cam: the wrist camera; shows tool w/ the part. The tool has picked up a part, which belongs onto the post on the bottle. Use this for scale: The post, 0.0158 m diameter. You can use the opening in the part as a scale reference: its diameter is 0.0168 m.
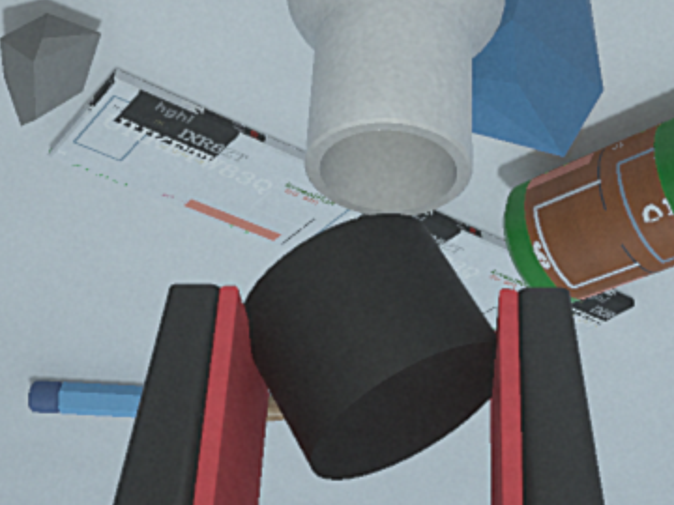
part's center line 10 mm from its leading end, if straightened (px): (328, 379)
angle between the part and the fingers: 30 deg
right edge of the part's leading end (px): (427, 244)
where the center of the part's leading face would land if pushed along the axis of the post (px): (339, 208)
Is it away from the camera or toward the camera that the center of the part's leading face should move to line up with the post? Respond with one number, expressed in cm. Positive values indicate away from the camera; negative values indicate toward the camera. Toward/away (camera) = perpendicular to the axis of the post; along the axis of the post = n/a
-0.66
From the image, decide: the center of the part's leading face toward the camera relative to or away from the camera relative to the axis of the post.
away
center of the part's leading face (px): (334, 283)
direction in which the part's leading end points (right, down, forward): [-0.49, -0.75, 0.44]
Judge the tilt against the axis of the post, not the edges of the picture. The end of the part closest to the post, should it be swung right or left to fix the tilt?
It should be swung right.
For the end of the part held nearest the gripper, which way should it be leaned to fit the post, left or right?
left
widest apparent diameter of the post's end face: 168 px
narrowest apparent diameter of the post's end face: 97 px
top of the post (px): (388, 172)
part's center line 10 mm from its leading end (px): (384, 366)
